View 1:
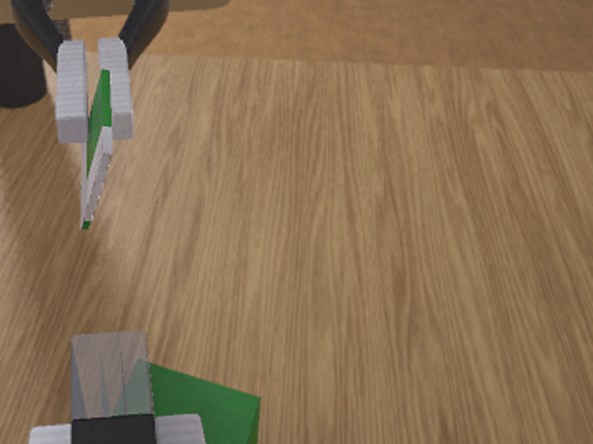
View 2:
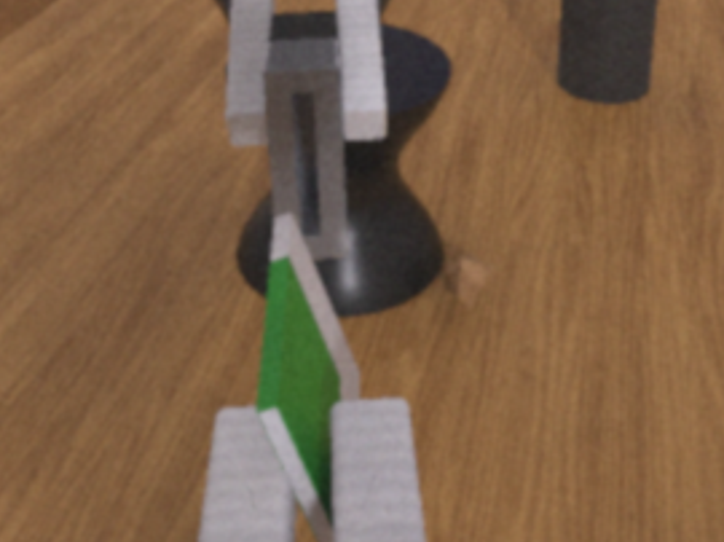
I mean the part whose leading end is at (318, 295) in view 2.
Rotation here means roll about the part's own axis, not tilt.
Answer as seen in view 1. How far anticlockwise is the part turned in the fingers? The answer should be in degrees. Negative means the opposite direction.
-17
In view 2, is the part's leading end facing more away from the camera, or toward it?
away
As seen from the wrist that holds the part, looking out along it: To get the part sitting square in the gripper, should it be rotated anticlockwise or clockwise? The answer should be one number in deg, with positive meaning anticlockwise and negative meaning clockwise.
-17
